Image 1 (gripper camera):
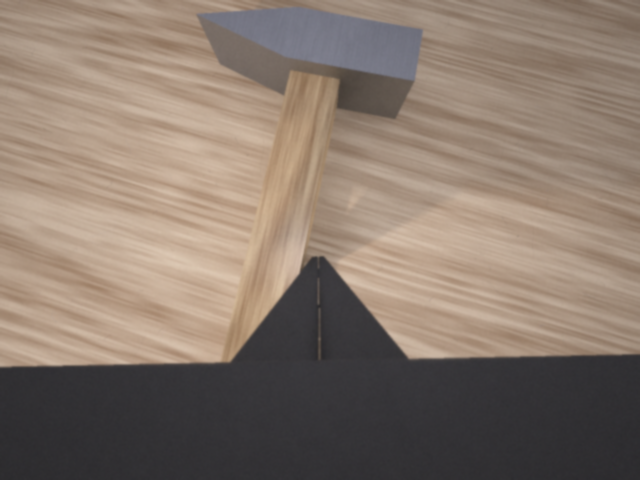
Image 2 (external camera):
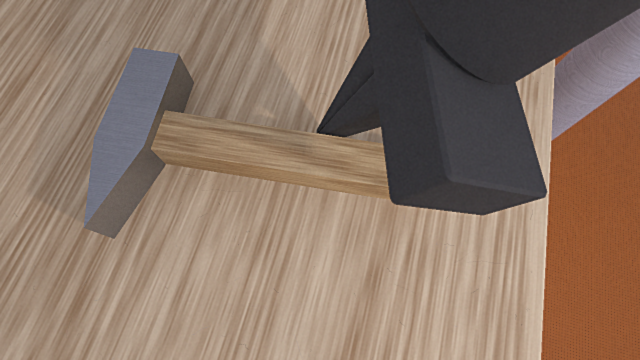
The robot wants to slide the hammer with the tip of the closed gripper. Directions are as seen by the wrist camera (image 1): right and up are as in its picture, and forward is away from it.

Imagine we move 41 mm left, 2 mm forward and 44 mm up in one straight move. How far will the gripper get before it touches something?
About 1 mm

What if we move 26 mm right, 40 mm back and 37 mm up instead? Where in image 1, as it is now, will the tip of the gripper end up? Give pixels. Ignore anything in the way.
(381, 180)

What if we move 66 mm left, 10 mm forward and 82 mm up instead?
(211, 129)

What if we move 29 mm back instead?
(317, 269)
